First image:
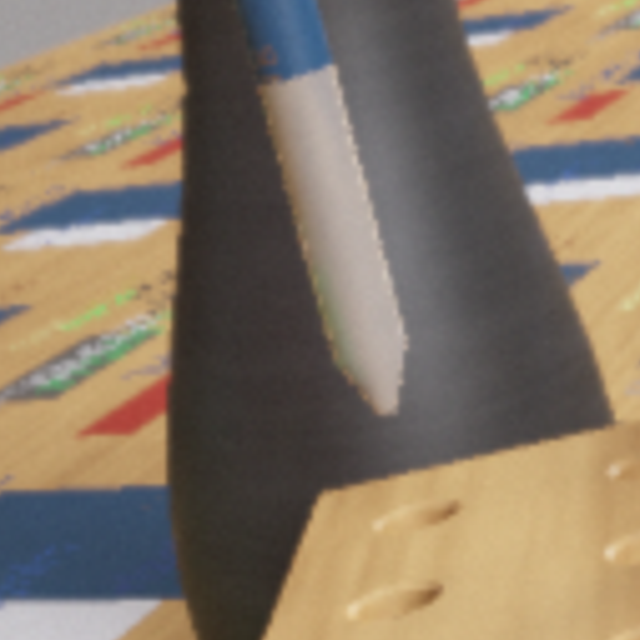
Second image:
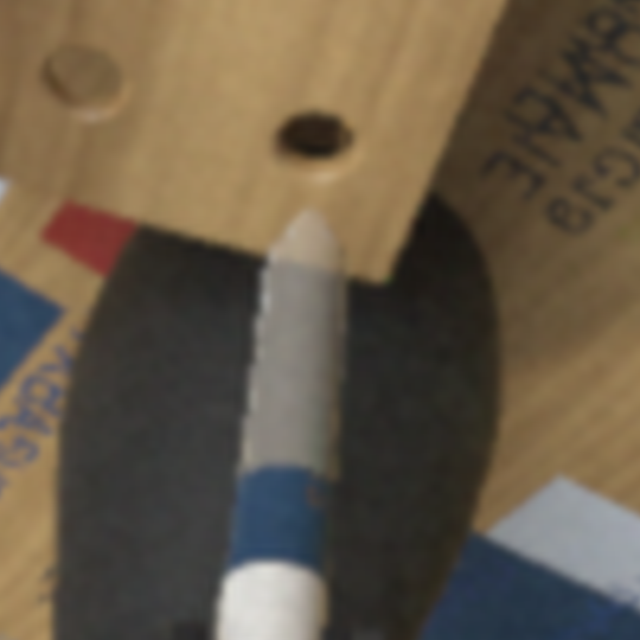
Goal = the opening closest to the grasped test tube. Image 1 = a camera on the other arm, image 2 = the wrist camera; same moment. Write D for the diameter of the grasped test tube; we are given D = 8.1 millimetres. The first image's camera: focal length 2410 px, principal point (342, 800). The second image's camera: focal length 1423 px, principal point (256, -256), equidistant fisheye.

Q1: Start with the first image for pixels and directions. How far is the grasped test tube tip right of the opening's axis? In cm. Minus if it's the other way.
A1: -0.02
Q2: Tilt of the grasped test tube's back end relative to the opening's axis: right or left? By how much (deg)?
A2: 0°
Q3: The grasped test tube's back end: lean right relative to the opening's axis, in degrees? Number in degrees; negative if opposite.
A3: 0
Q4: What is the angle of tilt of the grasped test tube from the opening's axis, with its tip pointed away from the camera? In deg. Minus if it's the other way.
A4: 0
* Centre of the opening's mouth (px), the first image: (417, 516)
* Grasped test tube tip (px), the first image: (386, 412)
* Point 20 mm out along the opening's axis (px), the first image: (370, 348)
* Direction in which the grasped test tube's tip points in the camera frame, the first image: [0.26, 0.89, 0.38]
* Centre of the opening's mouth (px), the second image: (316, 146)
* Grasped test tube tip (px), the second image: (312, 216)
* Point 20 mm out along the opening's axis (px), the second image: (306, 263)
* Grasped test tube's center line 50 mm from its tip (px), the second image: (274, 606)
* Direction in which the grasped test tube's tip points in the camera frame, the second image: [0.09, -0.36, 0.93]
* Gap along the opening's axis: 1.25 cm
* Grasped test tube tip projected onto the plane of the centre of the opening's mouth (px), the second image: (318, 146)
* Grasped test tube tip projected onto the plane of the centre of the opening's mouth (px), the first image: (415, 516)
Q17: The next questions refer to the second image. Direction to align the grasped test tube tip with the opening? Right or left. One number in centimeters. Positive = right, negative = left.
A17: -0.02
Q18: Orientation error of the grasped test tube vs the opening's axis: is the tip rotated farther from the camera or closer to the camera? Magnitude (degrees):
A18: 0°
